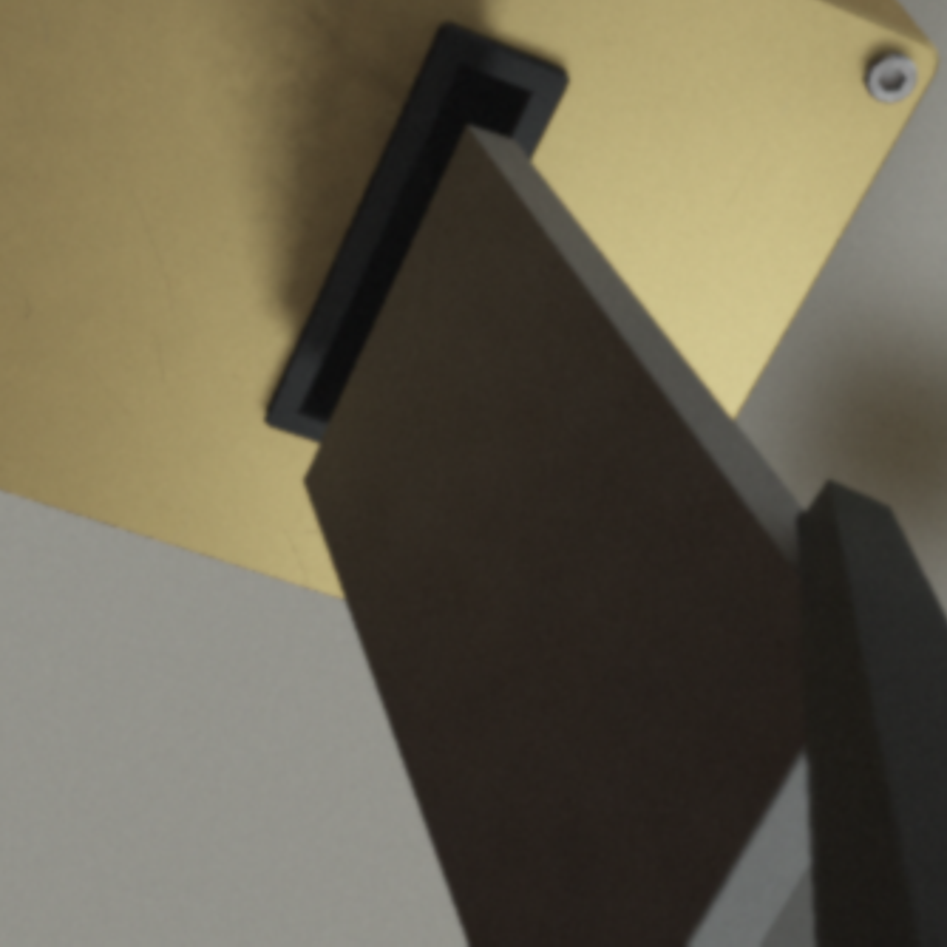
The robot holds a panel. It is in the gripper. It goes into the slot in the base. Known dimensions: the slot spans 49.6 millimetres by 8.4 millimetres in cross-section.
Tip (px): (405, 314)
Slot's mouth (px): (410, 259)
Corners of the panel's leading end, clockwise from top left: (466, 124), (514, 139), (348, 489), (302, 479)
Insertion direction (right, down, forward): [-0.06, -0.42, 0.91]
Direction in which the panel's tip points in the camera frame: [-0.32, -0.42, 0.85]
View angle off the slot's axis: 27.3°
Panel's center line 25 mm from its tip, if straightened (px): (402, 436)
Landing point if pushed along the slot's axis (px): (406, 268)
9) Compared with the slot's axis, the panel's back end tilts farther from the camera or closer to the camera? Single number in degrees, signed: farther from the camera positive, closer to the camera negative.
+0.9
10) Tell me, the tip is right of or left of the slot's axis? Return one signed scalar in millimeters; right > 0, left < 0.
-0.5
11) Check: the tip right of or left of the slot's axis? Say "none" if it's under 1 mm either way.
none
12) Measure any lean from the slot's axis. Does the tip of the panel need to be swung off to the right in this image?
Yes.
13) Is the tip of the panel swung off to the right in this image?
No.
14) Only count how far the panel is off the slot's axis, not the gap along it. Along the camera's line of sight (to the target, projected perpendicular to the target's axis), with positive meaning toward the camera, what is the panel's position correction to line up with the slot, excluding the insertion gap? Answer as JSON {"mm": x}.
{"mm": 1.3}
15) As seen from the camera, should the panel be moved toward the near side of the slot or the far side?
near
